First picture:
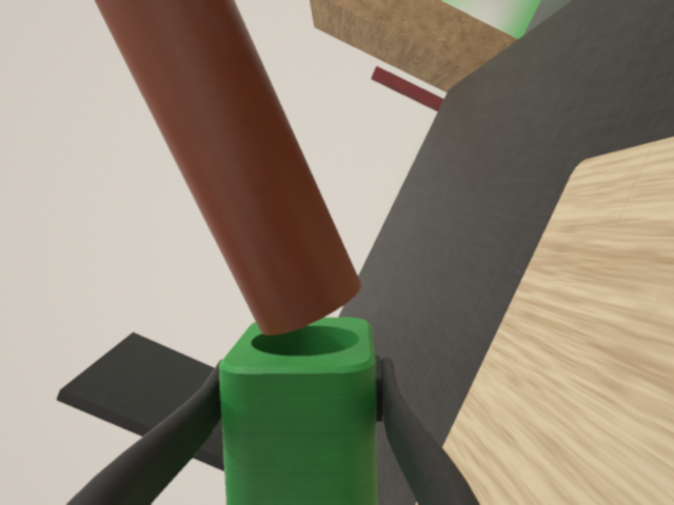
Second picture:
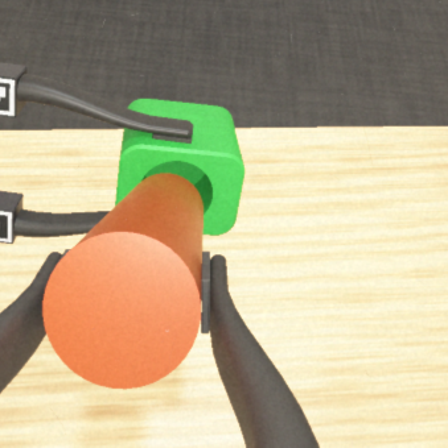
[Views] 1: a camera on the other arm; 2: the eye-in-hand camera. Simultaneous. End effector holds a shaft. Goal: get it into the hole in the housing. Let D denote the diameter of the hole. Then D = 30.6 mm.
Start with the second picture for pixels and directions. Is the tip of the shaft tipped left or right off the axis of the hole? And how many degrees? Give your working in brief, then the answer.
Tip at (165,211)
50 mm back along its center line: (155,234)
If it were straight, that would be at (165,291)
The difference has a component of 9.1 px left
At about 3.13 px/mm, that's 9.1 / 3.13 = 2.9 mm
Its tail end leans asin(2.9 / 50) = 3° that way, so its tip points right
Answer: Right, 3°
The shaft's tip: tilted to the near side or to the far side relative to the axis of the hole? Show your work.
If it were straight, the shaft would be seen about 31° from end-on
It's seen about 9° from end-on
Its tail end leans 31 - 9 = 22° to the near side, so its tip points to the far side
Answer: Far side
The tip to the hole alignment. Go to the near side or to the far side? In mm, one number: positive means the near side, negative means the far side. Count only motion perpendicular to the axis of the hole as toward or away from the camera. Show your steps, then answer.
The second picture: tip at (165,211), hole at (175,194)
The first picture: tip at (310,305), hole at (305,339)
Let g be the gap along the axis, d the offset away from the second picture's camera, and s the offset to the right in the second picture
s ≈ -4.3 mm
In the second picture it looks 6.6 mm out along the axis: 0.5 g + 0.87 d + 0.01 s = 6.6
In the first picture it looks 9.0 mm out along the axis: 0.96 g + 0.01 d + 0.28 s = 9.0
Solving: g = 10.6 mm, d = 1.5 mm
Answer: +1.5
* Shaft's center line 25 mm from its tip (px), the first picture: (271,222)
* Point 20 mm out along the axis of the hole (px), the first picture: (303,269)
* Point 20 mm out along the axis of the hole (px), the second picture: (176,220)
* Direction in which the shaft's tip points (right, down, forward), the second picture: [0.03, -0.02, 1.00]
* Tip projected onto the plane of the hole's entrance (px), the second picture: (165,197)
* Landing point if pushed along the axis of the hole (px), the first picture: (311,343)
